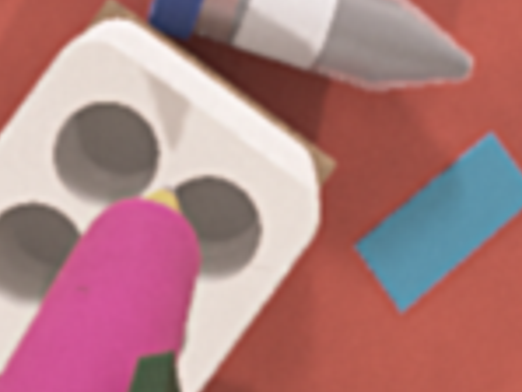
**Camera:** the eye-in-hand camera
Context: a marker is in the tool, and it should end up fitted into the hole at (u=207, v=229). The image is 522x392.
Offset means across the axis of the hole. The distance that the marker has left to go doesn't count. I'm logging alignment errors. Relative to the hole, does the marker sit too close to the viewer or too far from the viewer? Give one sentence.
It sits too close to the viewer.
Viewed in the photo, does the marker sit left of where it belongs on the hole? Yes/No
Yes
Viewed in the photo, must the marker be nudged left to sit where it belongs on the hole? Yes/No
No
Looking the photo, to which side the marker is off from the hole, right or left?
Left
